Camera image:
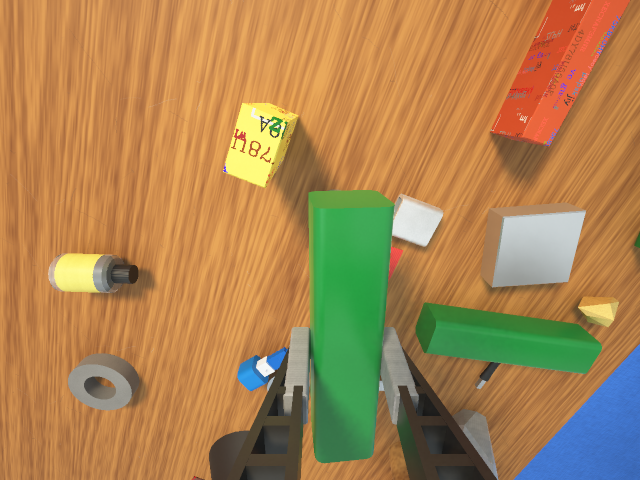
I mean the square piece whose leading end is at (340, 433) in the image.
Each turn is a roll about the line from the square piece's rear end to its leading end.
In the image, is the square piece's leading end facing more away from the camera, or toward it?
Away
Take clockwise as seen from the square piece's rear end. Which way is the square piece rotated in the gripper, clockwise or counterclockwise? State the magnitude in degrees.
6° counterclockwise
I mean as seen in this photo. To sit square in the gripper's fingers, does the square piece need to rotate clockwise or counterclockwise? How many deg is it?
6° clockwise
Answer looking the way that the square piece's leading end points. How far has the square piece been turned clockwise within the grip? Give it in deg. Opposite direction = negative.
-6
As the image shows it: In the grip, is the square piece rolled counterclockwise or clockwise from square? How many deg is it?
6° counterclockwise
